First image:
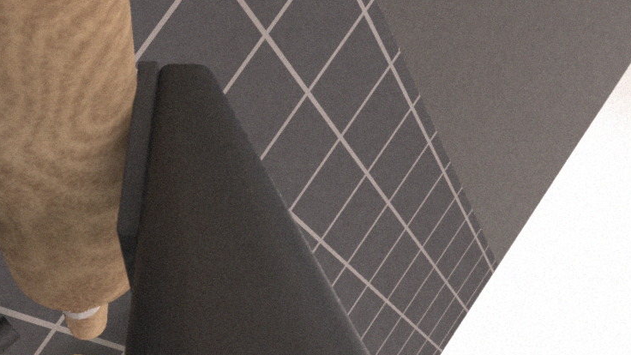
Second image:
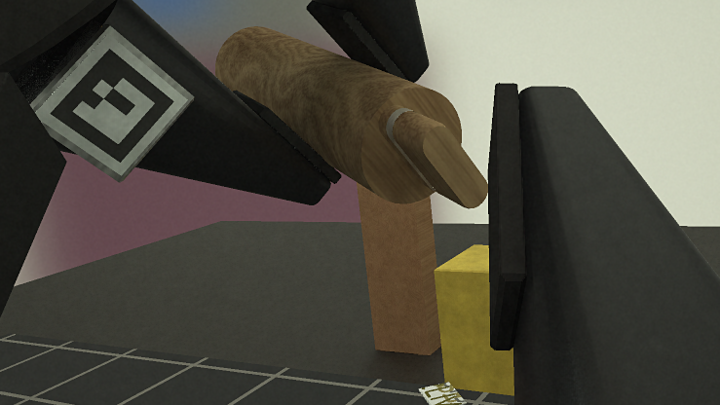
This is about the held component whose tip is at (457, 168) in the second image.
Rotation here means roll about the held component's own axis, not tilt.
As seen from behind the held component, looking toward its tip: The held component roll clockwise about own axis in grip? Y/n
no

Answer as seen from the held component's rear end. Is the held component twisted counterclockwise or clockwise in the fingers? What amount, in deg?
counterclockwise, 4 degrees

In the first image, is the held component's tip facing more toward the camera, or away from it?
away

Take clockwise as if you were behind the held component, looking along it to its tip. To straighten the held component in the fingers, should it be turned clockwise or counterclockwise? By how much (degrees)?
clockwise, 4 degrees
